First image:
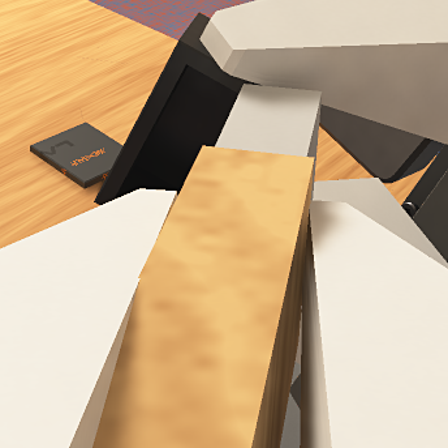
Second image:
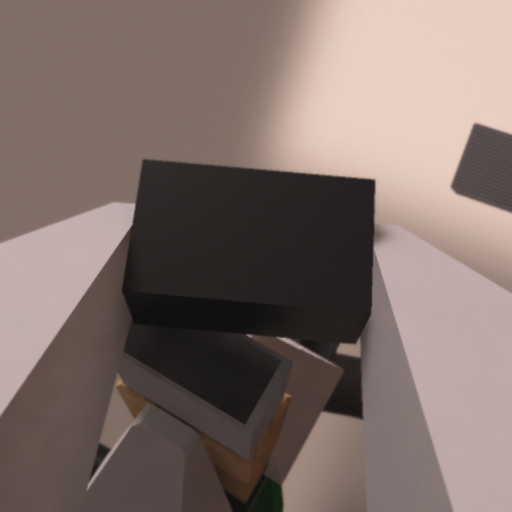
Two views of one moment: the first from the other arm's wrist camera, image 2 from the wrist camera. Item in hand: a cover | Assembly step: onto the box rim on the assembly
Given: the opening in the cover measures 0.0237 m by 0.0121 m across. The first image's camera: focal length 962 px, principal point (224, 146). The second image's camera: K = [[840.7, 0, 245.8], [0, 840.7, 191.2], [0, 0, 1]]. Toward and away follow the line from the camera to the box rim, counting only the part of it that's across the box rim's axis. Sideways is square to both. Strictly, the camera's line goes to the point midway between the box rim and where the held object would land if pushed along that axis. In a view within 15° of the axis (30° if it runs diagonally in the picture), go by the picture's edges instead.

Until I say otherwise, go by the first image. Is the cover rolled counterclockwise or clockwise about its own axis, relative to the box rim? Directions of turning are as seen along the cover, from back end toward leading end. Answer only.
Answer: counterclockwise

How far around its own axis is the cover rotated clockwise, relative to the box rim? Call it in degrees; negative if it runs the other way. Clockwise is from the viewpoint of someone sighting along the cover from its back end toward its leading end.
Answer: -25

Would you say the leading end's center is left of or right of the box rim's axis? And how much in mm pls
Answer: left, 12.0 mm

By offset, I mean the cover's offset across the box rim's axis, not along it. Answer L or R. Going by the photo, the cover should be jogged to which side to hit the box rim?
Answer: R
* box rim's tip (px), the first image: (277, 163)
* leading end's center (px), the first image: (186, 154)
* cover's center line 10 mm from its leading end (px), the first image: (200, 127)
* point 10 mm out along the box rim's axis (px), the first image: (285, 135)
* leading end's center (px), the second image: (250, 272)
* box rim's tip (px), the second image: (197, 353)
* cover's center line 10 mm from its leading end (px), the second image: (252, 245)
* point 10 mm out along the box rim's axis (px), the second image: (194, 332)
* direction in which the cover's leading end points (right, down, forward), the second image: [-0.01, 0.42, 0.91]
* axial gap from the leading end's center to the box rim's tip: 0.1 mm
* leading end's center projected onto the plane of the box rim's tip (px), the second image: (250, 273)
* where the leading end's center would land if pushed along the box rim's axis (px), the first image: (186, 155)

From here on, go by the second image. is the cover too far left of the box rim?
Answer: no

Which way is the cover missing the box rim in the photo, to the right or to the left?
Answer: It's missing it to the right.
